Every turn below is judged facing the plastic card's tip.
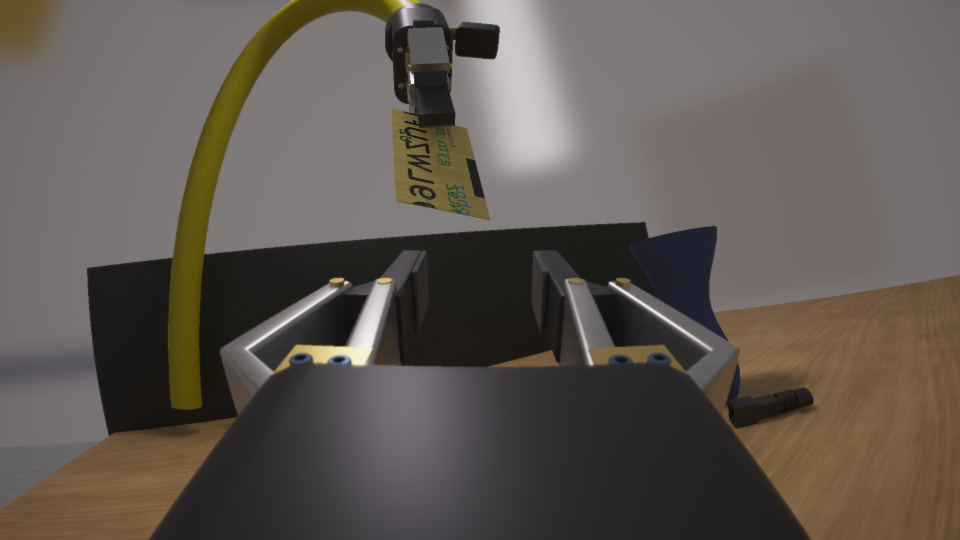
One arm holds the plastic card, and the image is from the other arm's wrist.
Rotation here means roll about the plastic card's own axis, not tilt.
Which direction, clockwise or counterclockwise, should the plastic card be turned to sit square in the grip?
counterclockwise
